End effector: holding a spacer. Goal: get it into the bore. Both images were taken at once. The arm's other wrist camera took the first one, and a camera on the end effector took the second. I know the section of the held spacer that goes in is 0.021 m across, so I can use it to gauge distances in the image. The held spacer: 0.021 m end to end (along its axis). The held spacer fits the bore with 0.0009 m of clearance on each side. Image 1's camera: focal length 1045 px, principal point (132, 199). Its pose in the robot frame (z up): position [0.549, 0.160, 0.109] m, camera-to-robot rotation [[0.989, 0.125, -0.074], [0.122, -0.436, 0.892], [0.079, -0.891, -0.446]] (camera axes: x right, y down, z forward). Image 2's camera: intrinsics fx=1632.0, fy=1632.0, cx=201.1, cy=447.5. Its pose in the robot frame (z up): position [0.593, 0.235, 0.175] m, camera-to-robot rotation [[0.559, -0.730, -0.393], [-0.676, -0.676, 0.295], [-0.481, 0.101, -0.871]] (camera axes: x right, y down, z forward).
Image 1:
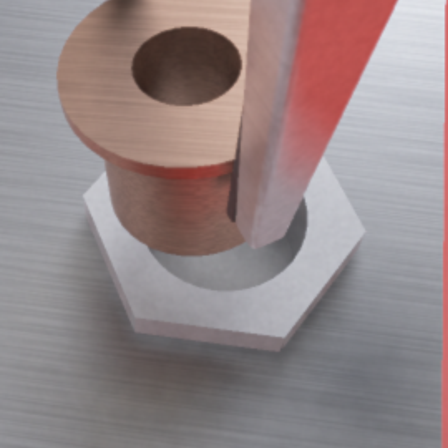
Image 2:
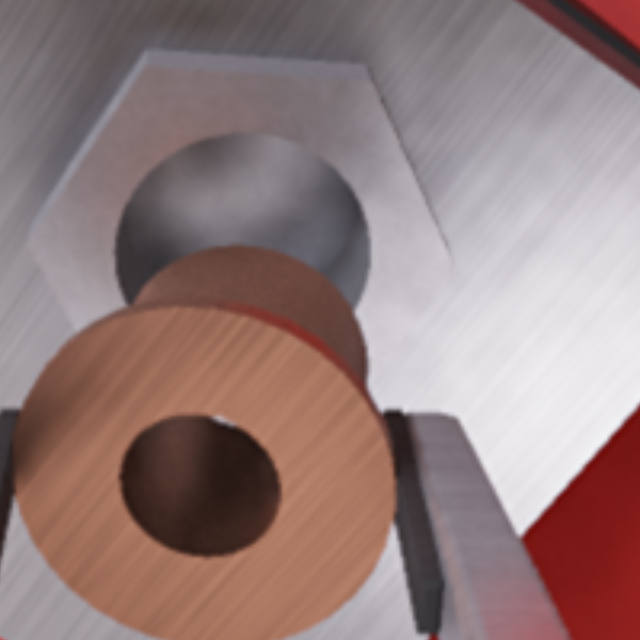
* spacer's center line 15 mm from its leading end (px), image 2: (214, 446)
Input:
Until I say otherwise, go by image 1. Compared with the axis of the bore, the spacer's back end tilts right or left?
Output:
left
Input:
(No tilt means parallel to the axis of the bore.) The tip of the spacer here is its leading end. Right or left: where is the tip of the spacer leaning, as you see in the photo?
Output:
right
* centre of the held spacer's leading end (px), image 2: (244, 362)
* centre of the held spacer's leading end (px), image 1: (193, 186)
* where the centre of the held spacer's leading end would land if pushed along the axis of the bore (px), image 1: (190, 227)
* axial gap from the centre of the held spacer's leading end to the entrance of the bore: 11.2 mm
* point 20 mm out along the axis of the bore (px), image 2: (248, 353)
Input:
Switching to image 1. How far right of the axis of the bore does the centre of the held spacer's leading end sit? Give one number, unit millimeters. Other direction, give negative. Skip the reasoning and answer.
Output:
-4.2
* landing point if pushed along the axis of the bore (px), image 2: (241, 309)
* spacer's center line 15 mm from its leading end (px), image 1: (188, 105)
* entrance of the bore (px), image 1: (223, 213)
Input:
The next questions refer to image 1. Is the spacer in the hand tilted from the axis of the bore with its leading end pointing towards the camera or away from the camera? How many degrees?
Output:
8 degrees towards
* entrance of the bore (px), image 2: (242, 258)
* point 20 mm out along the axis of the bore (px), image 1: (234, 135)
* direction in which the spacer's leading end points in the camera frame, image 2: [0.17, -0.47, 0.87]
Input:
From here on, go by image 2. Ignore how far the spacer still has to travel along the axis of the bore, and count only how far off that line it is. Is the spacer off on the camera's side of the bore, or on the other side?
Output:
the other side
